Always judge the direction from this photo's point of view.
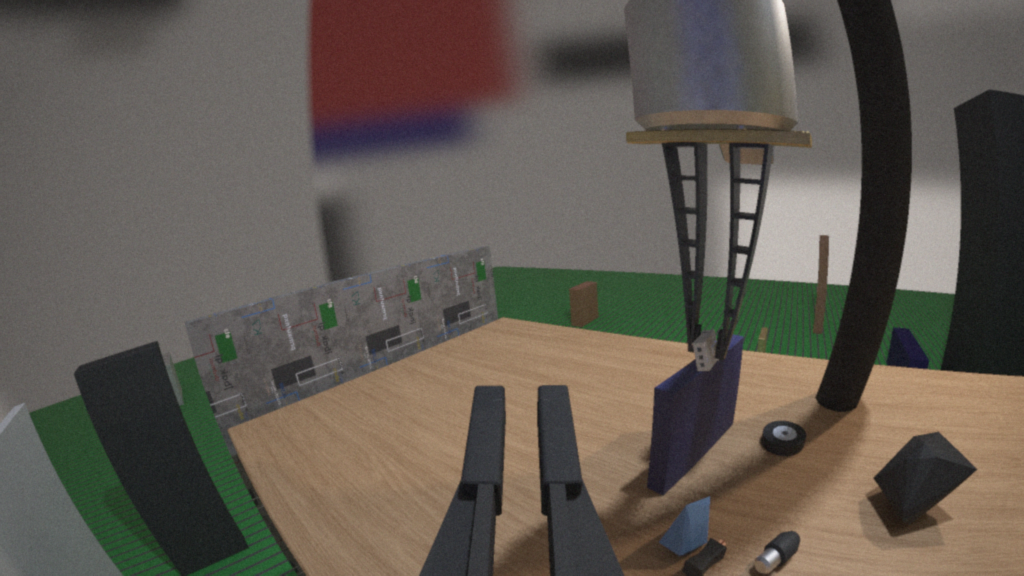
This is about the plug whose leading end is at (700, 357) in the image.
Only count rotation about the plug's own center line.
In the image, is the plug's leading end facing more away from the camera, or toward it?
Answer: Toward
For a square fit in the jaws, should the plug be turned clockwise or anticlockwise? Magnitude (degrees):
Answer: 18.6° clockwise
